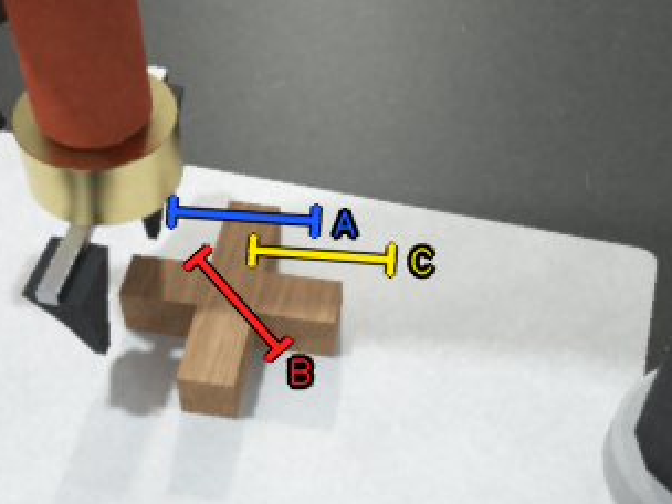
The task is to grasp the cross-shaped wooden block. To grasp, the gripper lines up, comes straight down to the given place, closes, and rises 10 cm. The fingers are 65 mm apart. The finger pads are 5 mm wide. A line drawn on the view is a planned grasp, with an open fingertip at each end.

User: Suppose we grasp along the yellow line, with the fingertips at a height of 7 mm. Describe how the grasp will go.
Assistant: A finger hits the cross-shaped wooden block on the way in.
